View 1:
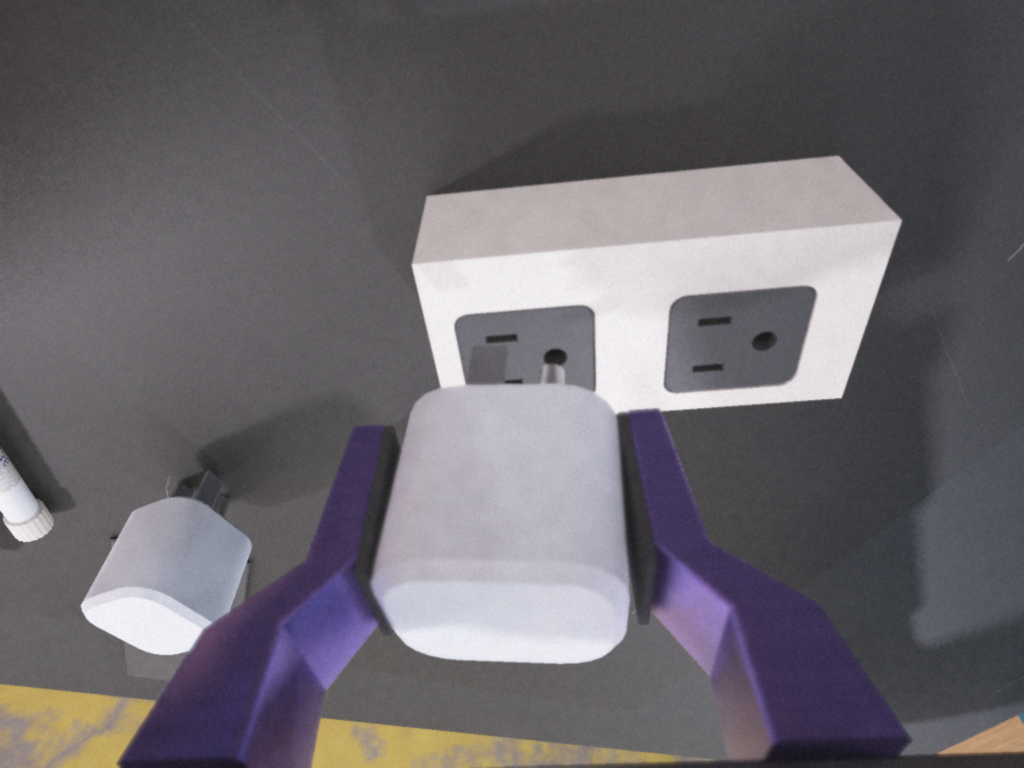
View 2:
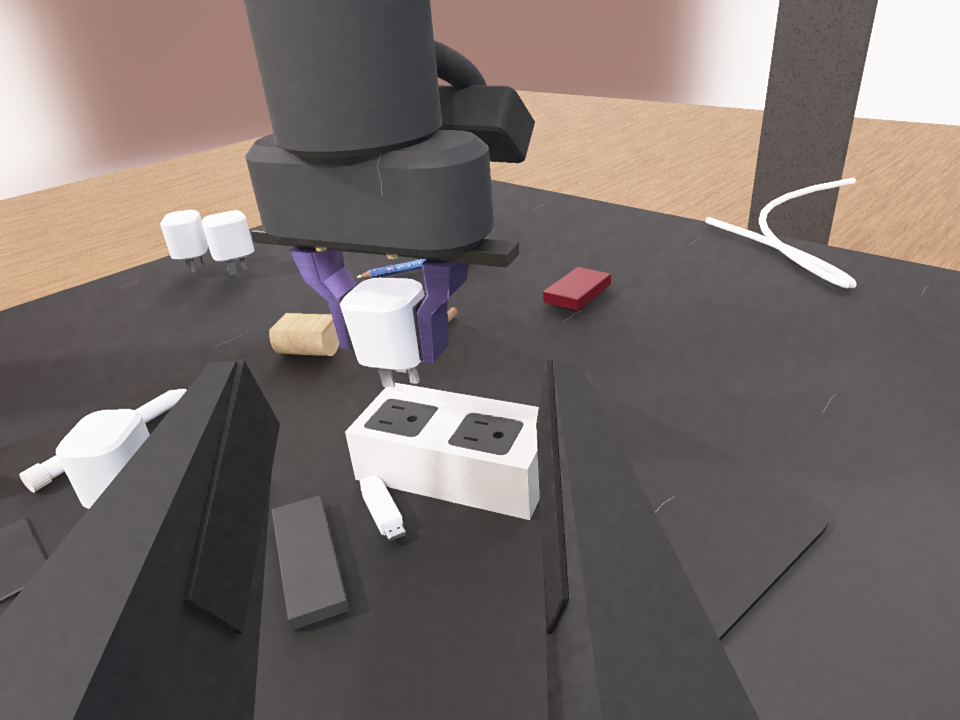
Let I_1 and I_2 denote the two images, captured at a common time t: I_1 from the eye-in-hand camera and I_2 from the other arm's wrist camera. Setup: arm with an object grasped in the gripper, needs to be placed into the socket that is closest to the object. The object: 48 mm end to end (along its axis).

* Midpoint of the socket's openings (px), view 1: x=528, y=359
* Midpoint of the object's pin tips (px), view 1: x=520, y=371
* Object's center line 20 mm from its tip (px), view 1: x=514, y=456
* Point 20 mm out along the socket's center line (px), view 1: x=530, y=426
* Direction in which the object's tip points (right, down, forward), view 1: [0.07, -0.71, 0.70]
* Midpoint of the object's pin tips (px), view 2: x=404, y=380
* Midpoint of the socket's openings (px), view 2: x=401, y=416
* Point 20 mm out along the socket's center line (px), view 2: x=395, y=381
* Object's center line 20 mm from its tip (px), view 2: x=395, y=345
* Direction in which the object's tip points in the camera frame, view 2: [0.17, 0.83, 0.53]
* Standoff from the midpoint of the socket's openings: 14.8 mm
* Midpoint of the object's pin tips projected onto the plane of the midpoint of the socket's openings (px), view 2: x=408, y=405
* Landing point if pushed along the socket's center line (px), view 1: x=519, y=324

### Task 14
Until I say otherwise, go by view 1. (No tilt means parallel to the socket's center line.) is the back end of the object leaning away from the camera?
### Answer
yes

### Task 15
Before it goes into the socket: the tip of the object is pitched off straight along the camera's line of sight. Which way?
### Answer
Toward the lens

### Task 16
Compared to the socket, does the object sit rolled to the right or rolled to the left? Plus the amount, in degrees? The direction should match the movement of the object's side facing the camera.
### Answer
1 deg right

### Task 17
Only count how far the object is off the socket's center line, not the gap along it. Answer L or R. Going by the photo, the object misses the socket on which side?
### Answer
L

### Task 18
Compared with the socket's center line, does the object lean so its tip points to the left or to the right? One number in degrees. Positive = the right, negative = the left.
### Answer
4

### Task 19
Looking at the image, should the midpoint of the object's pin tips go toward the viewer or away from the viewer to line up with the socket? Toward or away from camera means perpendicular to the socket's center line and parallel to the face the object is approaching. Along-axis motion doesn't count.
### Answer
Away

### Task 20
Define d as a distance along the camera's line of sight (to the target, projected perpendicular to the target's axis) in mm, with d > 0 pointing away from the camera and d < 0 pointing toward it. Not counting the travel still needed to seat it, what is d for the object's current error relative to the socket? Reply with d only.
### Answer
-9.6

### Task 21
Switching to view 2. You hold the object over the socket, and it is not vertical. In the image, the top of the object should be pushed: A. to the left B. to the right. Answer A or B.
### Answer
B

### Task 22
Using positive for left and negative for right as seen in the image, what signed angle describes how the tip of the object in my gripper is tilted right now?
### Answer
-6°

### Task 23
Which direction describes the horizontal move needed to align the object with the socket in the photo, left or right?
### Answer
Left
